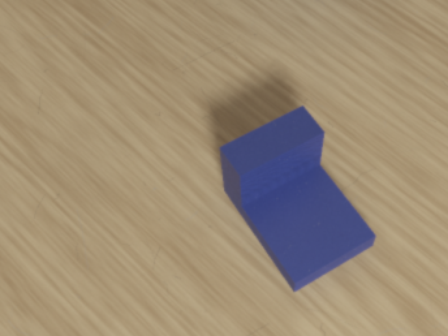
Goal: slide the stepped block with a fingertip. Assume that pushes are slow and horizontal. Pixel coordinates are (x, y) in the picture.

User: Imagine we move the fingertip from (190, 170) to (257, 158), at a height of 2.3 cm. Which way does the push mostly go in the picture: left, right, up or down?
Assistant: right

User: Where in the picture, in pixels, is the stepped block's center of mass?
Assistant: (287, 189)

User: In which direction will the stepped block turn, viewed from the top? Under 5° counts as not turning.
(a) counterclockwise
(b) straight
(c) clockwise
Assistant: c
